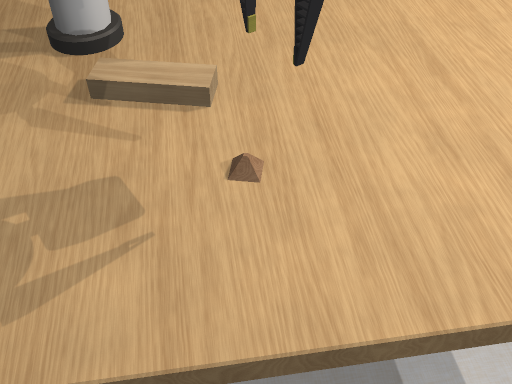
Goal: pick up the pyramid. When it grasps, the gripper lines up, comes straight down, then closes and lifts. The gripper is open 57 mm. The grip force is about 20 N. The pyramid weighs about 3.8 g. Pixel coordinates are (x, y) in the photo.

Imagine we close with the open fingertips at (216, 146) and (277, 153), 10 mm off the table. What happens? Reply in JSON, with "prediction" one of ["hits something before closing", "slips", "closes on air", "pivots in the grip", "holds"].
{"prediction": "closes on air"}
